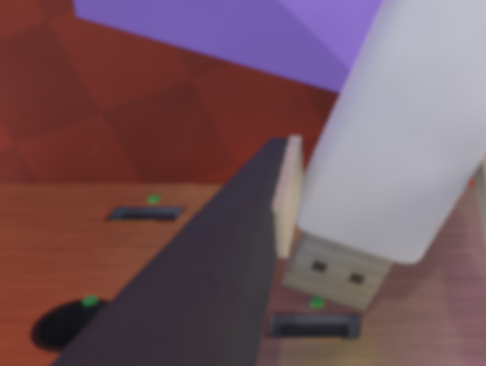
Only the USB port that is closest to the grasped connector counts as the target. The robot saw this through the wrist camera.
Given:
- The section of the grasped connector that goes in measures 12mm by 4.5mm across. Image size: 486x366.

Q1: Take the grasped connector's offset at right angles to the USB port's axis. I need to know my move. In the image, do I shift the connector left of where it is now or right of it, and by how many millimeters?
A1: Left of it, 1.9 mm
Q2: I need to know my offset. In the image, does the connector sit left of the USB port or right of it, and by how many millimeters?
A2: Right of it, 1.9 mm
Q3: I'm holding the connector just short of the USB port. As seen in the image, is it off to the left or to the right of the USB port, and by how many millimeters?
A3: To the right, 1.9 mm
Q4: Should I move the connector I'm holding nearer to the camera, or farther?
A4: I should move it nearer.
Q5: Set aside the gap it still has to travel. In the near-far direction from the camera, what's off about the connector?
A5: It's too far from the camera.
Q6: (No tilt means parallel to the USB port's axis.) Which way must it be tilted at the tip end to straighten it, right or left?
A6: right
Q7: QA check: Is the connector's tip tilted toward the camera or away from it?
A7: The tip is tilted 16° away from the camera.
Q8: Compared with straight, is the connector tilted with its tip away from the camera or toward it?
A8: It's tilted with its tip away from the camera.
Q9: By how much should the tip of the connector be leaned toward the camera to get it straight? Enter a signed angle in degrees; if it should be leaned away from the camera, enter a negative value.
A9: 16°
